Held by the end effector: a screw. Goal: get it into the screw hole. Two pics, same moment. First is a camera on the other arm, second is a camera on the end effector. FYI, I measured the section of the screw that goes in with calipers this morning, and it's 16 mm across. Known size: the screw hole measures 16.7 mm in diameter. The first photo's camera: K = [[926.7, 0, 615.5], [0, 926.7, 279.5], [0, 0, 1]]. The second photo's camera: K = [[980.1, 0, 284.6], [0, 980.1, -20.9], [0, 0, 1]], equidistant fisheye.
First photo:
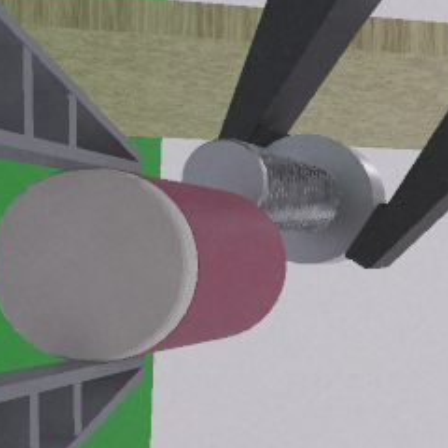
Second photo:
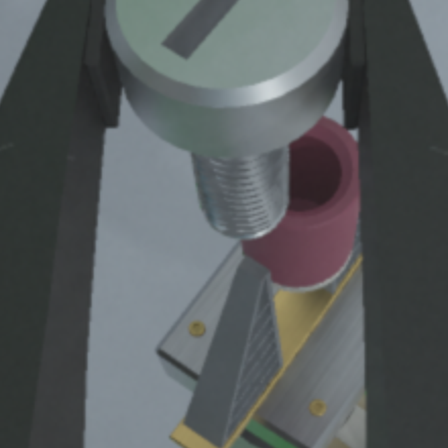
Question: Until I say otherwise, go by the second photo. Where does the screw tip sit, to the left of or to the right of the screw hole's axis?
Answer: Left
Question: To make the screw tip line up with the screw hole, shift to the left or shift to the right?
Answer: Right
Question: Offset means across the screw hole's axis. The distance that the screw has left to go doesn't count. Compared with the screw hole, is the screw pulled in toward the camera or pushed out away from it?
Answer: Pulled in
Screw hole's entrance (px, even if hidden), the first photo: [212, 264]
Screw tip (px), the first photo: [223, 180]
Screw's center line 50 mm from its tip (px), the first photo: [309, 199]
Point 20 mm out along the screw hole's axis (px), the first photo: [255, 264]
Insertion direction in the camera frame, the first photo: [0.02, 0.02, -1.00]
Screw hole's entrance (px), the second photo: [299, 167]
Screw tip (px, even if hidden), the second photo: [243, 200]
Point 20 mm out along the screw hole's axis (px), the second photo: [300, 118]
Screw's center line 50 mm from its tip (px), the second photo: [230, 50]
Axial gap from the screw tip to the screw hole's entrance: 10.1 mm
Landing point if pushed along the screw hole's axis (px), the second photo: [245, 222]
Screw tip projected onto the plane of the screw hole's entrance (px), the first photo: [199, 175]
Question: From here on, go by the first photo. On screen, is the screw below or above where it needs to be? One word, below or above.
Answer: above
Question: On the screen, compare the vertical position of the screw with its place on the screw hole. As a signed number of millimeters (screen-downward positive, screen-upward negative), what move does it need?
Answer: +14.7 mm
